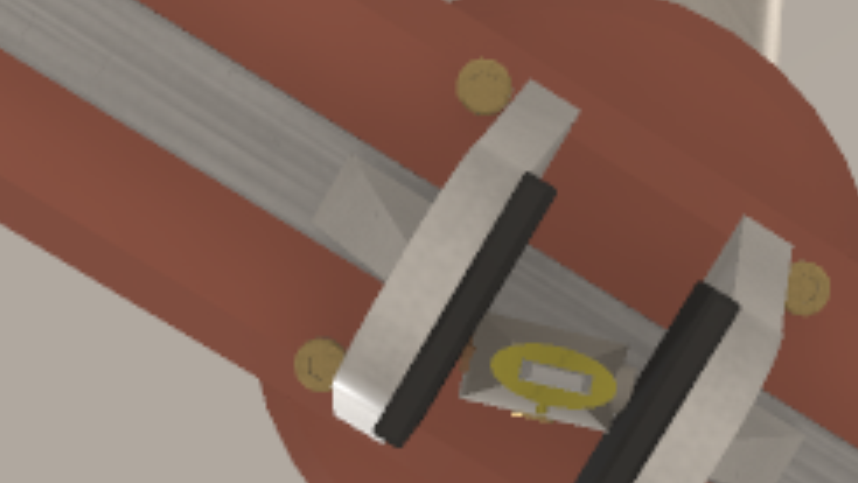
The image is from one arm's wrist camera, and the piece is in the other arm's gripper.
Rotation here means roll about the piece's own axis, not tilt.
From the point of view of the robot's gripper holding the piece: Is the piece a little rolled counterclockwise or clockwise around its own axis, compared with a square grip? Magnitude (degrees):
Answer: 18 degrees clockwise
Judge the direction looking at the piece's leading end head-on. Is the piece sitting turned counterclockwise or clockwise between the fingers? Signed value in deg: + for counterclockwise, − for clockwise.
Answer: 18
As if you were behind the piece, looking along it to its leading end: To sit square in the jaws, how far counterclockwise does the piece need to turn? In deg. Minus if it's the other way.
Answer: 18
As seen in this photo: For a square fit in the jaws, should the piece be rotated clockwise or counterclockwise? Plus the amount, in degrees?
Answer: 18 degrees clockwise
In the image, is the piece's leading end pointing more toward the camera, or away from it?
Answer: toward
